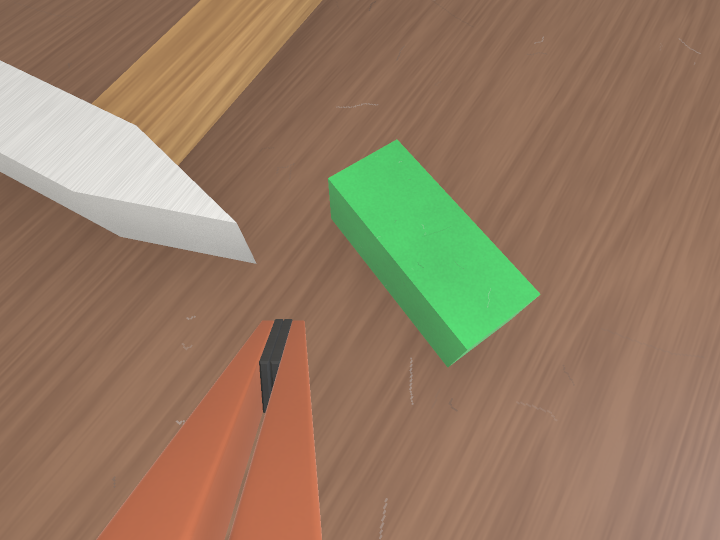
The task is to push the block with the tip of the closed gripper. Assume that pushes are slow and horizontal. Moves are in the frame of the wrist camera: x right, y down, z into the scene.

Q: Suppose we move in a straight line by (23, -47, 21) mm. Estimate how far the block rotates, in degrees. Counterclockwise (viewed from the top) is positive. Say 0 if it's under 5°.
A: -23
